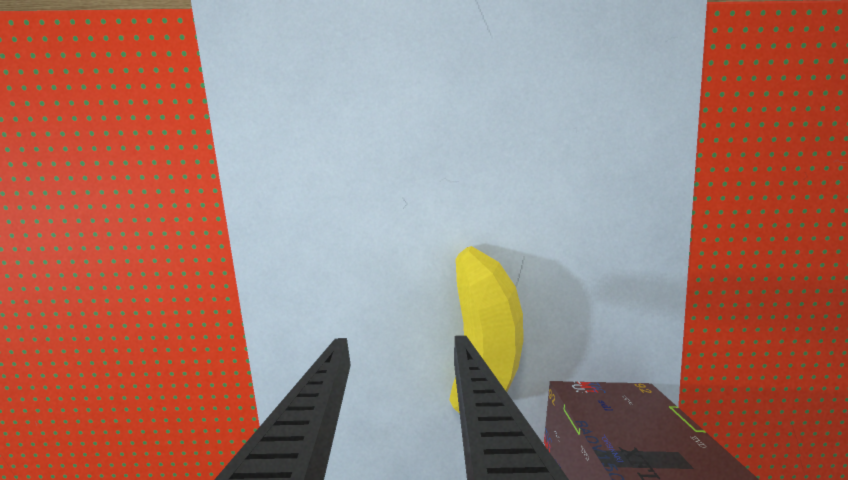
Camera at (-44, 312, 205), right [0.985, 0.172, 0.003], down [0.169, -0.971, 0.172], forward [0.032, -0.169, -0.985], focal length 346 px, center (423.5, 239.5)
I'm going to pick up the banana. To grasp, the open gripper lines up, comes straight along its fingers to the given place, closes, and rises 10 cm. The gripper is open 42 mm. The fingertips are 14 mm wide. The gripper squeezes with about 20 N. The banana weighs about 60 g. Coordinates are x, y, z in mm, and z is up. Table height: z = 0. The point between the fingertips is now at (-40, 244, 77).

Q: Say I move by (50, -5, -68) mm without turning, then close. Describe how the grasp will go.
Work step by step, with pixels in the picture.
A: Open fingertips: (454, 316) and (524, 315)
Their height above the table: 9 mm
Way in: clear.
The fingers overlap it by 24 mm from their tips.
Width at the pads: 35 mm
Once gripped, the pads press on it about 5° from head-on.
Weight: about 60 g
Center of mass: (486, 339)
The pads can hold that.
Answer: It's held firmly, and lifts cleanly.
